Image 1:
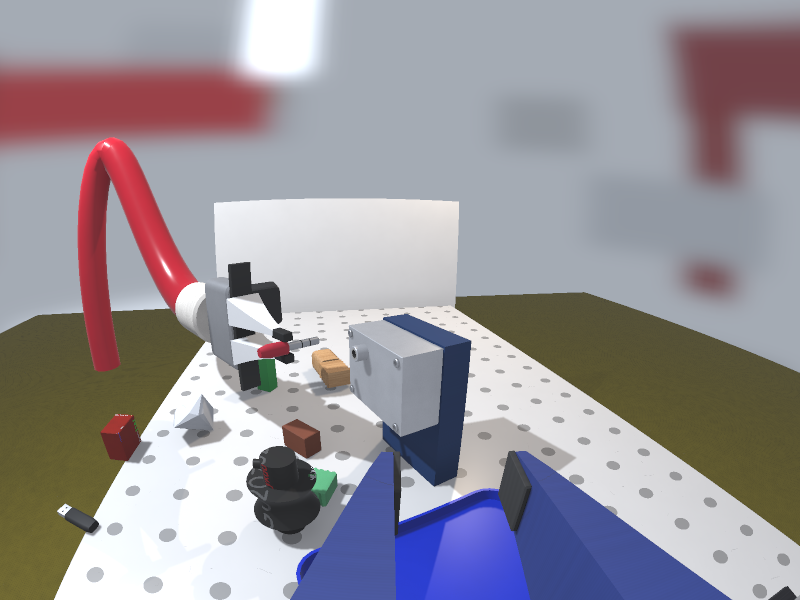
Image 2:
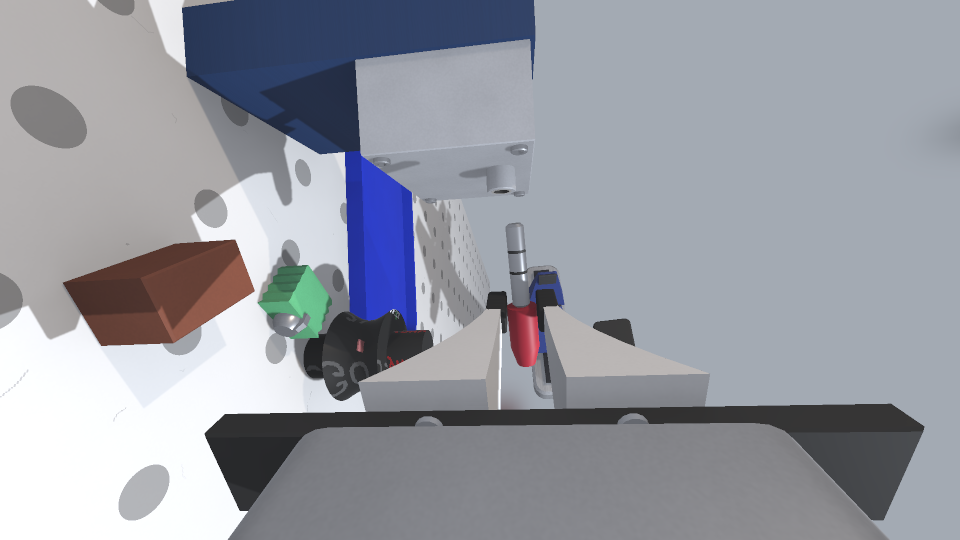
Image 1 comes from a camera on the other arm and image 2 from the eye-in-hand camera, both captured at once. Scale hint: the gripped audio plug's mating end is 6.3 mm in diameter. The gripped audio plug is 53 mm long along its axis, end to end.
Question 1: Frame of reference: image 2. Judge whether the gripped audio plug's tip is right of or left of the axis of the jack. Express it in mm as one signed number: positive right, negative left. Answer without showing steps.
4.2

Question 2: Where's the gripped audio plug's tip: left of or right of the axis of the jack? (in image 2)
right

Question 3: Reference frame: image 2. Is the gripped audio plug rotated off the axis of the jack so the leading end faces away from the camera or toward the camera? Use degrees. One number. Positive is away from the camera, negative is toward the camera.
-14

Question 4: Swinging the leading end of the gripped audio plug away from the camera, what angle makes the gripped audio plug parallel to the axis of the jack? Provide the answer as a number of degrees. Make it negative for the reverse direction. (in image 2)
14
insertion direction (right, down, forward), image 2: [-0.05, -1.00, -0.02]
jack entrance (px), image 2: (501, 191)
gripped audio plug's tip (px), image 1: (318, 340)

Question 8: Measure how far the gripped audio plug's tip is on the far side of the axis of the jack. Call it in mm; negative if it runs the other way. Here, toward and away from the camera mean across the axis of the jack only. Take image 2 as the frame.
-29.9

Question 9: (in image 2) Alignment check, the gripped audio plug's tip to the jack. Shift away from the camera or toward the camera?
away
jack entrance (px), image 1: (354, 354)
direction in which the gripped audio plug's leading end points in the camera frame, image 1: [0.69, -0.13, 0.71]
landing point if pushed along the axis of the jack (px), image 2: (511, 171)
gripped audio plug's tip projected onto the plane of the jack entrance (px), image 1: (338, 336)
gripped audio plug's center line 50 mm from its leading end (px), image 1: (263, 352)
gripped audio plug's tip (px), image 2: (514, 223)
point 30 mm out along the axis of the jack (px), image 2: (505, 261)
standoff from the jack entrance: 18.0 mm
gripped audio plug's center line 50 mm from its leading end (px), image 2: (525, 354)

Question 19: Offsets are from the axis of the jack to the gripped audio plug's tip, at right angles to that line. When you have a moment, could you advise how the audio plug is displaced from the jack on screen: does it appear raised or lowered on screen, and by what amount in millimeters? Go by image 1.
Raised, 15.6 mm

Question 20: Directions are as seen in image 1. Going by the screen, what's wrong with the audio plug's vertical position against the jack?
It's high
